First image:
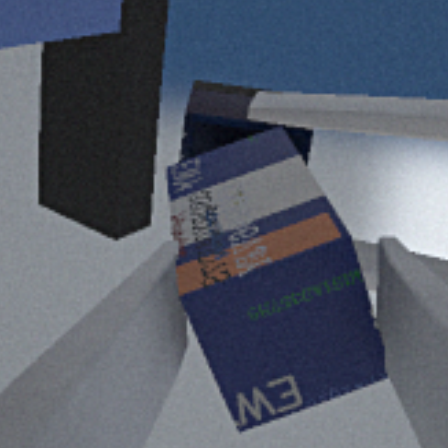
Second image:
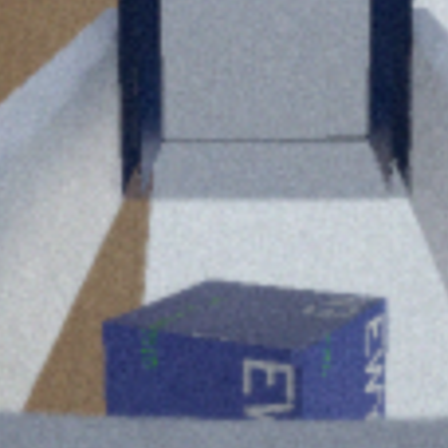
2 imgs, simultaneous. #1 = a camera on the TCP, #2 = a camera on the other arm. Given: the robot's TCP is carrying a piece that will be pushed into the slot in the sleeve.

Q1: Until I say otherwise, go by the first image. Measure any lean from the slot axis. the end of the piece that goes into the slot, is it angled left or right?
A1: left
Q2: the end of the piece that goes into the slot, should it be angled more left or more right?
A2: right
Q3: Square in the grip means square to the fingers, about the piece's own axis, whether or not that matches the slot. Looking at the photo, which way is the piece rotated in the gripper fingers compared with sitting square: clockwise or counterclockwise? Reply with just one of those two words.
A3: counterclockwise
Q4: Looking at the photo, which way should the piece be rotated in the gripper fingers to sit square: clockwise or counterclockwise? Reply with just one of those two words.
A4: clockwise
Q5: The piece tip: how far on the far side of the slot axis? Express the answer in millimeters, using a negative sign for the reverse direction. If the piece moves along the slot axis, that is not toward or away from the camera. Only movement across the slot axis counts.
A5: -3
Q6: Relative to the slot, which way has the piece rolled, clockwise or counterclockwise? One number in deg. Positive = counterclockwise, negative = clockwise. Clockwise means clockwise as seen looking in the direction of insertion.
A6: 26
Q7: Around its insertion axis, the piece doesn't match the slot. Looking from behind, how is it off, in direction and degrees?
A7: Counter-clockwise by 26°
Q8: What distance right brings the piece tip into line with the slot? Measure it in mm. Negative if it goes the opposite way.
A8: 0
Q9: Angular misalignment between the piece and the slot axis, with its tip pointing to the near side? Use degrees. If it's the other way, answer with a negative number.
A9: 1
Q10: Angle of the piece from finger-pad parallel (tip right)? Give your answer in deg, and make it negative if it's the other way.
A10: -10
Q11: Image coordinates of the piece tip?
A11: x=242, y=200
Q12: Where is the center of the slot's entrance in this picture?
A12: x=240, y=182
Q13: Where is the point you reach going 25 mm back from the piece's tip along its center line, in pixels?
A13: x=255, y=236
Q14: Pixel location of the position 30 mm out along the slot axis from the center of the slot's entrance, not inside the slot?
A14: x=241, y=217
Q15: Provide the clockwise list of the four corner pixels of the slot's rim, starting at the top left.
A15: x=192, y=121, x=304, y=136, x=287, y=240, x=179, y=227
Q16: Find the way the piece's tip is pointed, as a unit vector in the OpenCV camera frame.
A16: [-0.19, -0.36, 0.91]
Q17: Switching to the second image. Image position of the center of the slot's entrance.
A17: x=266, y=166
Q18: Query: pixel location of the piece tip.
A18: x=250, y=310
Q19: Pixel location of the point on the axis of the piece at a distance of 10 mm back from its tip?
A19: x=250, y=371
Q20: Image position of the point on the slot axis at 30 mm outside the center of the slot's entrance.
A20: x=267, y=349
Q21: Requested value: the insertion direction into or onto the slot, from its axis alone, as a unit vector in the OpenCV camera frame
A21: [0.00, -1.00, -0.07]
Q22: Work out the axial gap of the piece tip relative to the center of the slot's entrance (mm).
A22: 23 mm
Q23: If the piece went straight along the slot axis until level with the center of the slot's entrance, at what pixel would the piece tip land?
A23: x=248, y=166
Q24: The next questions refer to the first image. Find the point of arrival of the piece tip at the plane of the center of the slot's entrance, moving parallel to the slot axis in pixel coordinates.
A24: x=242, y=174
